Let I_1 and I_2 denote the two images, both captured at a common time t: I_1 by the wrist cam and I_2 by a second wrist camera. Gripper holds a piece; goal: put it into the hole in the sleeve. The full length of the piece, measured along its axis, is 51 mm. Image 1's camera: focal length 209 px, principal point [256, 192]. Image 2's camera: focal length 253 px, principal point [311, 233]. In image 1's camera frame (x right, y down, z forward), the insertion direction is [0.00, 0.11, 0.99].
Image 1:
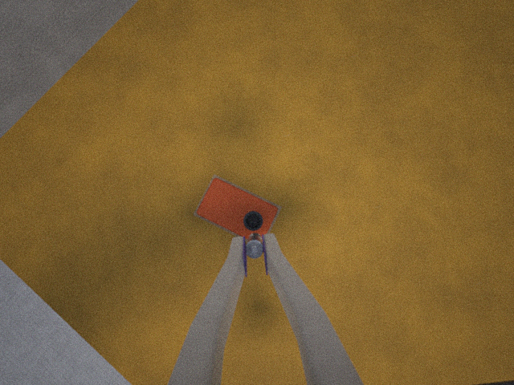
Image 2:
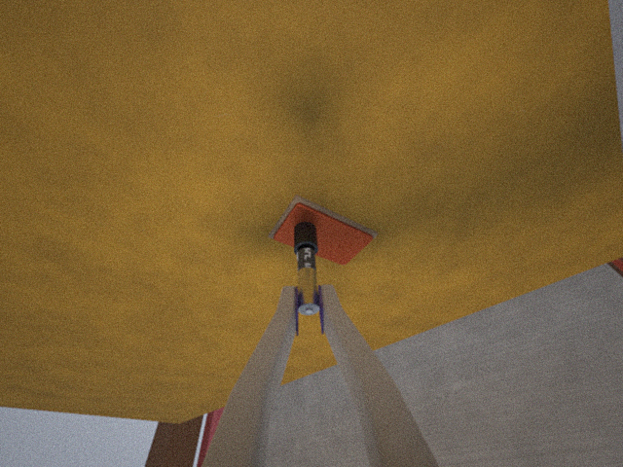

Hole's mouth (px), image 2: [306, 250]
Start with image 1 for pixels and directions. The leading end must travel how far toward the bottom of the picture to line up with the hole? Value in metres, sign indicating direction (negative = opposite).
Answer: -0.019
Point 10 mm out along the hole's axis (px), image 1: [253, 221]
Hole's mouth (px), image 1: [253, 220]
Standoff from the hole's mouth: 0.021 m
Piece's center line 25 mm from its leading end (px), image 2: [307, 279]
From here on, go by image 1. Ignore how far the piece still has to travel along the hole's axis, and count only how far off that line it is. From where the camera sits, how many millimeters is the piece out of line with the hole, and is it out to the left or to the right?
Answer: 2 mm, to the right
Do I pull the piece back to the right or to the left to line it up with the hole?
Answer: left
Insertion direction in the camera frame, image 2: [-0.05, -0.70, 0.71]
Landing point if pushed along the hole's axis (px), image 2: [305, 235]
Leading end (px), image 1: [255, 239]
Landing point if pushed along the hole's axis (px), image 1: [255, 237]
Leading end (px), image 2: [305, 253]
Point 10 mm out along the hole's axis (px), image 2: [306, 258]
